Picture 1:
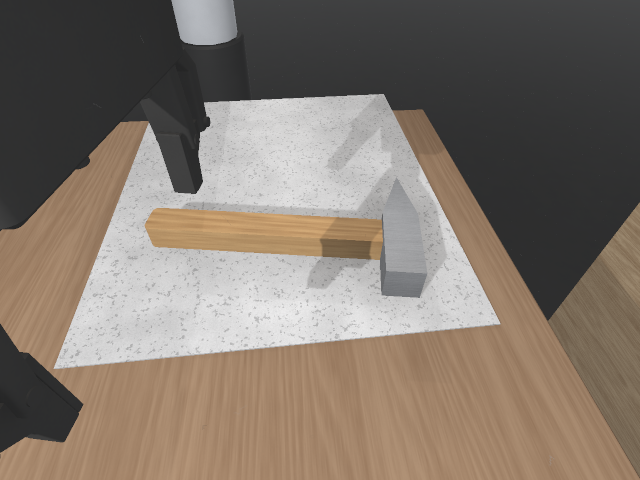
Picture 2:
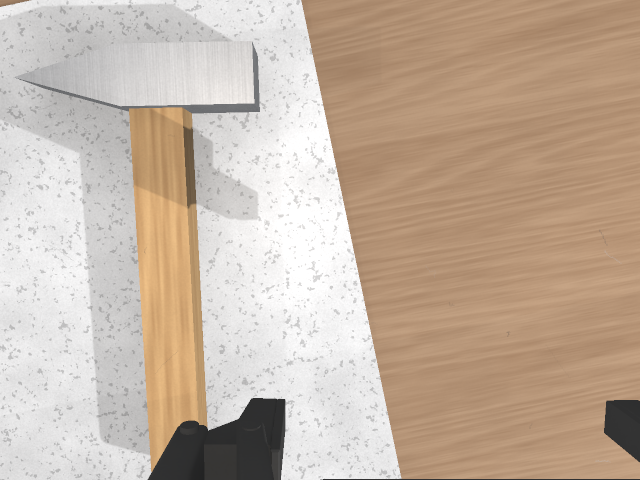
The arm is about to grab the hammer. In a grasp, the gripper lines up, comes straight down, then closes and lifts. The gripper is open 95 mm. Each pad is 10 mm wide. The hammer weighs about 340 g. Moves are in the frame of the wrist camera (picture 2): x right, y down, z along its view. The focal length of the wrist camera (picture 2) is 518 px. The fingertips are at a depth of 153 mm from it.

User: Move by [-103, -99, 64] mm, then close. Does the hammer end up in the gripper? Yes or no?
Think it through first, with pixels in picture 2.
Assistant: Open fingertips: [49, 126] and [277, 130]
Their height above the table: 6 mm
Way in: clear.
The fingers overlap it by 11 mm from their tips.
Width at the pads: 20 mm
Once gripped, the pads press on it head-on.
Weight: about 340 g
Center of mass: [166, 103], 10 mm horizontally from the middle of where it's gripped
The pads can hold that.
Answer: Yes

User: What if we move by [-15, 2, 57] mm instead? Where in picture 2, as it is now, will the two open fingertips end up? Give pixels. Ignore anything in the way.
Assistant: [256, 372] and [489, 374]
